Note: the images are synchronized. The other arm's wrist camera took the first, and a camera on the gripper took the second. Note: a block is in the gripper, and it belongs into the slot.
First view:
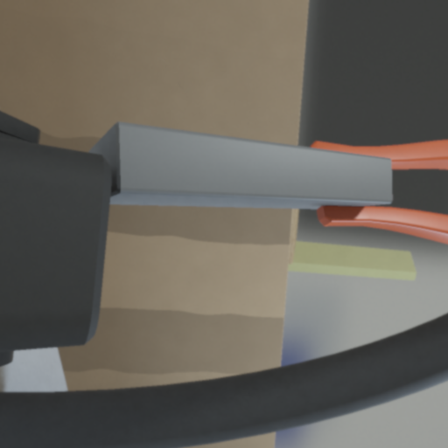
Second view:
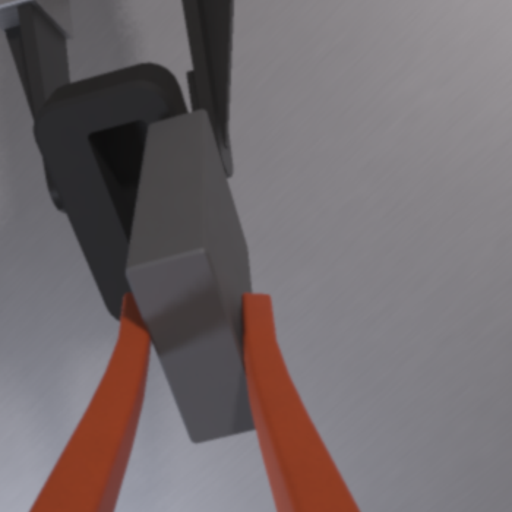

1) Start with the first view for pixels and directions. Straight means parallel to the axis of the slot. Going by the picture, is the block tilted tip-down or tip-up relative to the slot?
tip-down
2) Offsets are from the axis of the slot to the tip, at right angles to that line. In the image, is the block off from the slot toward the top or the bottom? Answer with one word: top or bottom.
top
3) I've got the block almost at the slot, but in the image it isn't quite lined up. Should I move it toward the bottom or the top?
bottom
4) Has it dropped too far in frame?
No
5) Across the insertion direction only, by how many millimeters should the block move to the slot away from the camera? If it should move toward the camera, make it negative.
-1.6 mm
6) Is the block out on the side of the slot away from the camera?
Yes
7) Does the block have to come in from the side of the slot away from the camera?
Yes
